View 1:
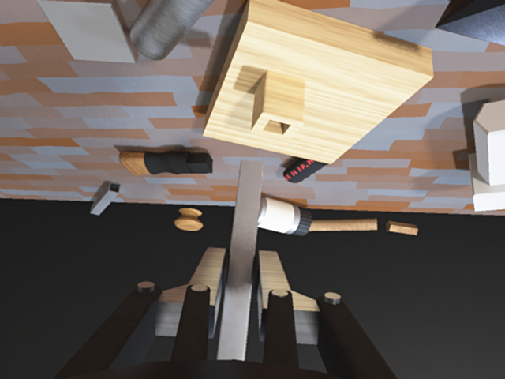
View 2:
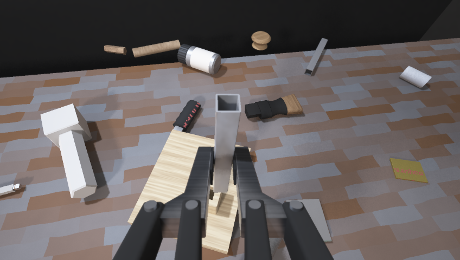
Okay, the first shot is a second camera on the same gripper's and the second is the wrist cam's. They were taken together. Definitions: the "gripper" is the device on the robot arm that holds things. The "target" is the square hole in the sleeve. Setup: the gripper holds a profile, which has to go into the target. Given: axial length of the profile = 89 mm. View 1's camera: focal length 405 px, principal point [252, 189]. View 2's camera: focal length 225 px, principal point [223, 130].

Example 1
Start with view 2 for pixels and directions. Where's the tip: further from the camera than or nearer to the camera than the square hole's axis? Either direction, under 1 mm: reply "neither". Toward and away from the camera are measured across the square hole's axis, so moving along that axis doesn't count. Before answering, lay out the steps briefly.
View 2: tip at [220, 185], square hole at [208, 192]
View 1: tip at [252, 165], square hole at [276, 127]
Let g be the gap along the axis, d the offset away from view 2's camera, and s the offset to the right in view 2
s ≈ 9.6 mm
In view 2 it looks 3.7 mm out along the axis: 0.34 g + 0.94 d - 0.07 s = 3.7
In view 1 it looks 17.3 mm out along the axis: 0.86 g + 0.51 d - 0.02 s = 17.3
Solving: g = 22.4 mm, d = -3.4 mm
Answer: nearer
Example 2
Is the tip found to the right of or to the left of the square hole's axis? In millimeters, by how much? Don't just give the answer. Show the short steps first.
Tip at [220, 185], square hole at [208, 192]
Gap along the axis ≈ 22.4 mm
Pushed straight in, it lands at [219, 196]
Its miss has a component of 11.8 px to the right
Scale that way ≈ 1.24 px/mm
Offset = 11.8 / 1.24 = 9.5 mm
Answer: 9.5 mm right
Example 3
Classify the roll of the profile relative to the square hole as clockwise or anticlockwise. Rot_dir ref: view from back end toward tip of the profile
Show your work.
Across its tip, its midline runs from [213, 186] to [227, 185]
Matched to the square hole, that would run from [213, 184] to [227, 187]
So it's rolled about 16° anticlockwise
Answer: anticlockwise
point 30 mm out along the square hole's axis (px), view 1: [272, 186]
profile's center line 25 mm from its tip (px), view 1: [246, 219]
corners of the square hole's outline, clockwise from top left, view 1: [269, 119], [291, 124], [283, 135], [262, 130]
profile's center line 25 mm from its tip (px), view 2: [221, 171]
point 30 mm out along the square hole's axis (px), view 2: [207, 177]
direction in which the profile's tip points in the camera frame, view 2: [-0.04, 0.58, 0.82]
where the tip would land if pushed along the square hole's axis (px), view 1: [256, 122]
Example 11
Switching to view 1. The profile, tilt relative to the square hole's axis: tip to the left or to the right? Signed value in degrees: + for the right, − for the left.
+1
